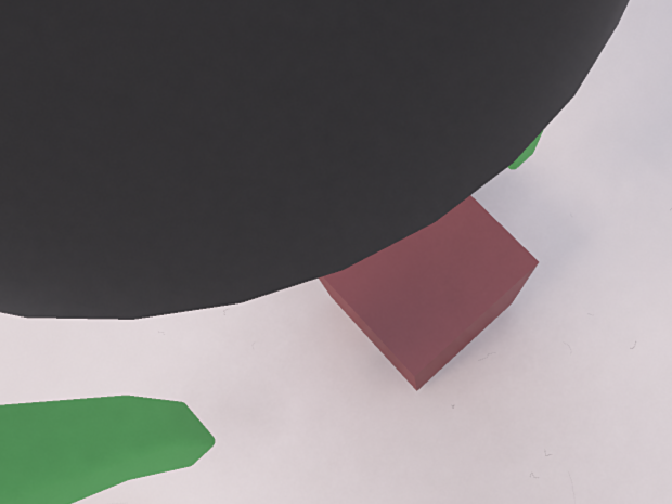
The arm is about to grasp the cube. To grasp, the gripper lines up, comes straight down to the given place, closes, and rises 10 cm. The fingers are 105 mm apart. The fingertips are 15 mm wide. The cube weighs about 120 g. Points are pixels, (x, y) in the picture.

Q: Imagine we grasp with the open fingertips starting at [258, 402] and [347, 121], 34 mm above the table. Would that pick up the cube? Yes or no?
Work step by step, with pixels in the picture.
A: Way in: clear.
The fingers overlap it by 18 mm from their tips.
They only catch its edge, so the first finger pushes it aside.
Answer: No
